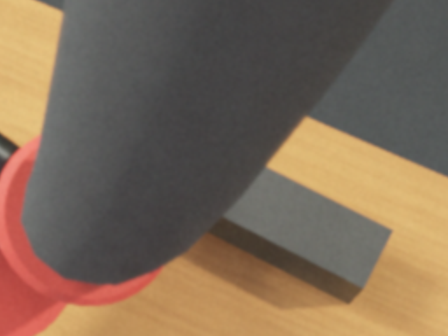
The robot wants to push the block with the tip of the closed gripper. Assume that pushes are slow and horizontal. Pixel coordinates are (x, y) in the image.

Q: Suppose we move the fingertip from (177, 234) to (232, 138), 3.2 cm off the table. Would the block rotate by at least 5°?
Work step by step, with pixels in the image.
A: In the image, it goes mostly up.
The center of mass is at (285, 227). Projected to the push's height, it's at (286, 222).
The push's line passes left of the center of mass.
Pushing up, left of the center of mass, turns it clockwise.
Answer: Yes.
